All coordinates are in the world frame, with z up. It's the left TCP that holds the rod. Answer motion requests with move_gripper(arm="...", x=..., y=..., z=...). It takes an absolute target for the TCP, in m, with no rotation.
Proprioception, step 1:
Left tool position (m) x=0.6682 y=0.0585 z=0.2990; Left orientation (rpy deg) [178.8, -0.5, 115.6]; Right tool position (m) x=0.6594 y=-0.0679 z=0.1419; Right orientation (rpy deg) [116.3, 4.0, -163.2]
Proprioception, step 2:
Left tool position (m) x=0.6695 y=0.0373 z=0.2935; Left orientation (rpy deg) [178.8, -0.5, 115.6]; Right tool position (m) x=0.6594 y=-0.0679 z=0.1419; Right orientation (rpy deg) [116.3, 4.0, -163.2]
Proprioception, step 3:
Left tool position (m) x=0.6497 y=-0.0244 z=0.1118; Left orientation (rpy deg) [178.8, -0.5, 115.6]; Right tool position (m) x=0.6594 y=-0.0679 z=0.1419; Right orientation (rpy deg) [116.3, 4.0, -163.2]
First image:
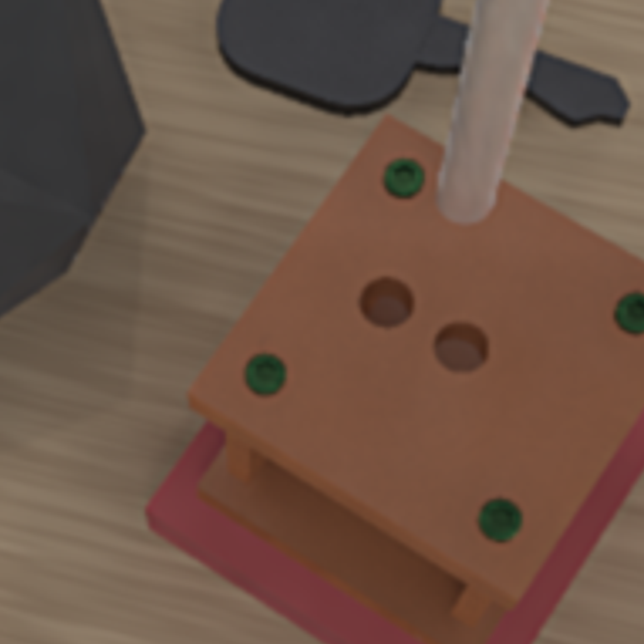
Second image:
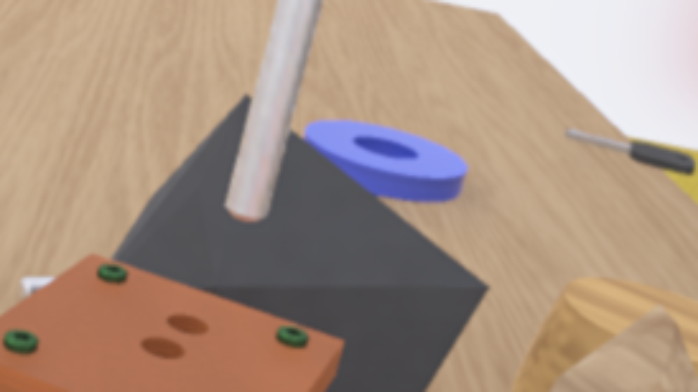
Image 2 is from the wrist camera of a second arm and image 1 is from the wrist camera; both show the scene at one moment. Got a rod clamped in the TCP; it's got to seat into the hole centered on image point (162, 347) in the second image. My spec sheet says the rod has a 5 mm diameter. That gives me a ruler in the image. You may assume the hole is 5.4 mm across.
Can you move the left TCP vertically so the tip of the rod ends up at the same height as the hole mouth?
move_gripper(arm="left", x=0.6497, y=-0.0244, z=0.0948)
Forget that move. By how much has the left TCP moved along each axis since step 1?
x=-0.0185 y=-0.0829 z=-0.1872
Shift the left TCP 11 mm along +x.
move_gripper(arm="left", x=0.6607, y=-0.0244, z=0.1118)
